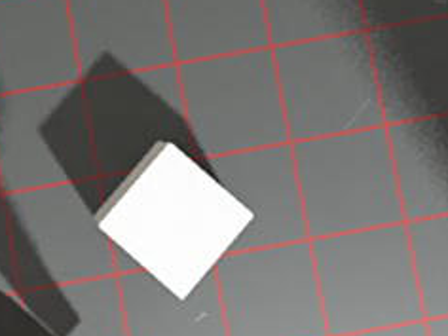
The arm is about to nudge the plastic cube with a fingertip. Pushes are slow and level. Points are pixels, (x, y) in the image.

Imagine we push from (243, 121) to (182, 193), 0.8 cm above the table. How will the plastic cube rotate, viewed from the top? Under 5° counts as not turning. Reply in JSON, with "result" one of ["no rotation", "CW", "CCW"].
{"result": "no rotation"}
